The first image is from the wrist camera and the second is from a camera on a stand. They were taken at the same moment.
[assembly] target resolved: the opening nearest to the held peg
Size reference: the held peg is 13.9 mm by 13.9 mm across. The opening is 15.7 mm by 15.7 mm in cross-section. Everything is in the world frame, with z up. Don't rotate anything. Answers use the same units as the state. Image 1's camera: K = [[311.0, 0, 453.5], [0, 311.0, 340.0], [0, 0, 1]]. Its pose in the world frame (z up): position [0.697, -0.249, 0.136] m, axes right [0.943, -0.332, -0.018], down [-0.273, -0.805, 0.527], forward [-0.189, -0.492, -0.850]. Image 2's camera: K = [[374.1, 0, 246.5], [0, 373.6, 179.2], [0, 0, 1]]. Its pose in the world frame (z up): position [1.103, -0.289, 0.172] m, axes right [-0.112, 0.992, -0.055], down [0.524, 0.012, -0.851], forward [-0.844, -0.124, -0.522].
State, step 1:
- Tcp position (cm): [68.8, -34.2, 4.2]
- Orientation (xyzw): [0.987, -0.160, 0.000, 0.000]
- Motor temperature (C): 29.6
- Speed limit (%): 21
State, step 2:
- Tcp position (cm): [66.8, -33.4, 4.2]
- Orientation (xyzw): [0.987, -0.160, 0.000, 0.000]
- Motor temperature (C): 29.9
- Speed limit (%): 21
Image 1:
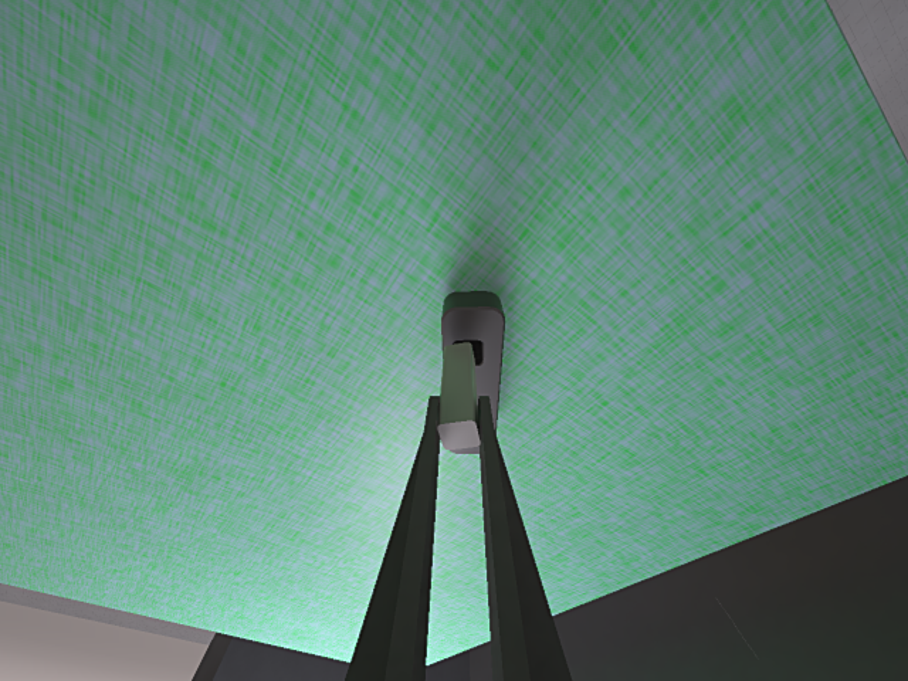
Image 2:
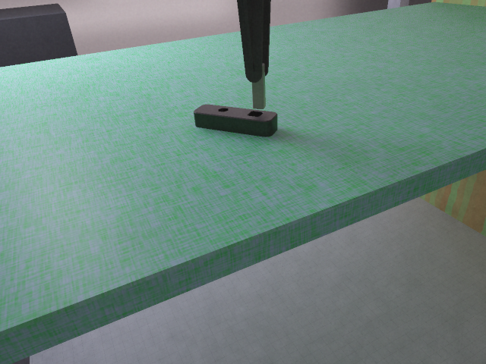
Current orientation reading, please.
[0.987, -0.160, 0.000, 0.000]
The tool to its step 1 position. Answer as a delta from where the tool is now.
[2.0, -0.8, 0.0]
